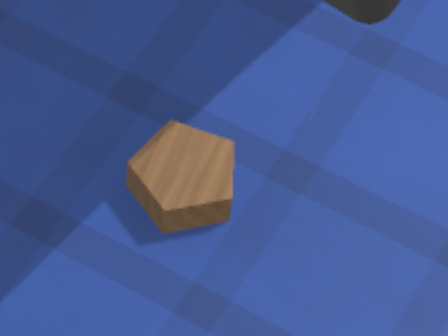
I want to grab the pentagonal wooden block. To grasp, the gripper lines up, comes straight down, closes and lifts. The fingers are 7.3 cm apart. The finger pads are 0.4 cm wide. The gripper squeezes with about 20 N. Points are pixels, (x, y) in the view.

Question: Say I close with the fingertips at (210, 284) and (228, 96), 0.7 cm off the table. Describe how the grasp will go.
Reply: It's held firmly, and lifts cleanly.
